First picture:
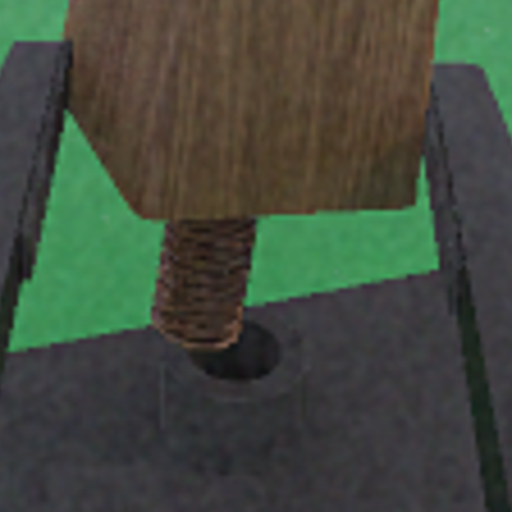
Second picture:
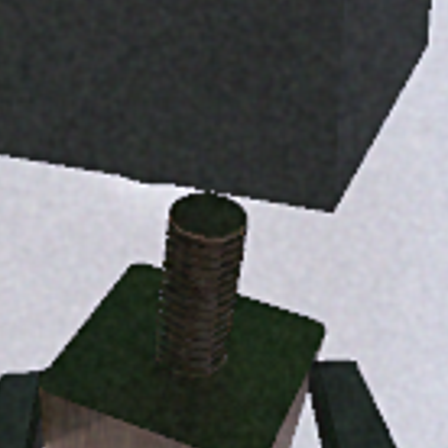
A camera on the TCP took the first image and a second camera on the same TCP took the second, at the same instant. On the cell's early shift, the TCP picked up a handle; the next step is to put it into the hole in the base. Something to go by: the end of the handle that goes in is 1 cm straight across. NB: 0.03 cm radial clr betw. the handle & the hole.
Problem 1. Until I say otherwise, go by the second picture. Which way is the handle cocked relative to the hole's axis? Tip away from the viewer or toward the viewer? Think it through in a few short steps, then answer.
Tip at [209, 213]
30 mm back along its center line: [184, 394]
If it were straight, that would be at [211, 407]
The difference has a component of 12.0 px away from the viewer
At about 4.89 px/mm, that's 12.0 / 4.89 = 2.5 mm
Its tail end leans asin(2.5 / 30) = 5° that way, so its tip points toward the viewer
Answer: toward
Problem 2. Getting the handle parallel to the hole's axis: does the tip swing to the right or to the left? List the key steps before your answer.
Tip at [209, 213]
30 mm back along its center line: [184, 394]
If it were straight, that would be at [211, 407]
The difference has a component of 26.8 px to the left
At about 7.5 px/mm, that's 26.8 / 7.5 = 3.6 mm
Its tail end leans asin(3.6 / 30) = 7° that way, so its tip points to the right
Answer: left
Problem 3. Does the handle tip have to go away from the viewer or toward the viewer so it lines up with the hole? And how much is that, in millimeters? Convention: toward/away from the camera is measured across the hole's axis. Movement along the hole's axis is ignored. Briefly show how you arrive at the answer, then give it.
The second picture: tip at [209, 213], hole at [171, 155]
The first picture: tip at [194, 325], hole at [233, 348]
Let g be the gap along the axis, d the offset away from the second picture's camera, and s the offset to the right in the second picture
s ≈ 4.3 mm
In the second picture it looks 7.1 mm out along the axis: 0.89 g - 0.45 d + 0.01 s = 7.1
In the first picture it looks 2.1 mm out along the axis: 0.78 g + 0.63 d - 0.01 s = 2.1
Solving: g = 5.9 mm, d = -3.9 mm
Answer: away, 3.9 mm
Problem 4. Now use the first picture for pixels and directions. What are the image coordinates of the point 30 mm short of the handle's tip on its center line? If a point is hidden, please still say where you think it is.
[234, 74]
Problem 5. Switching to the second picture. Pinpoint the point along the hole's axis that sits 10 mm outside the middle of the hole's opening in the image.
[173, 226]
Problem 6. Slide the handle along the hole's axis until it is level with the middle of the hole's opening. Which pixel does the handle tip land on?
[208, 169]
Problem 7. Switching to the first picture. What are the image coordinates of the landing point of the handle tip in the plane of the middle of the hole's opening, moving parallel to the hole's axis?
[193, 369]
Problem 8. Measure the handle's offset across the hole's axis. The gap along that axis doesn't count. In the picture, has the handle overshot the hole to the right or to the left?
It has overshot to the left.
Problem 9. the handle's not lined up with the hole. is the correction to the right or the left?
to the right
